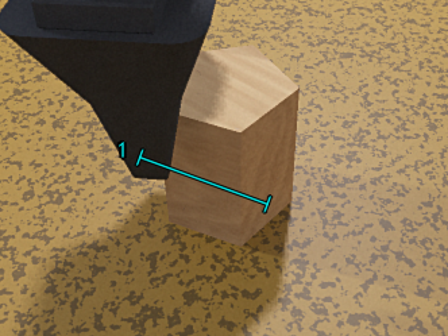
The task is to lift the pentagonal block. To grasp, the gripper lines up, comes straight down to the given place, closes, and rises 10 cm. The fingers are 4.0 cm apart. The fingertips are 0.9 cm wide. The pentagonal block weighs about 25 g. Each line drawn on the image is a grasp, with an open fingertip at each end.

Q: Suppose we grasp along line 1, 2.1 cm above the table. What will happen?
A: It's held firmly, and lifts cleanly.
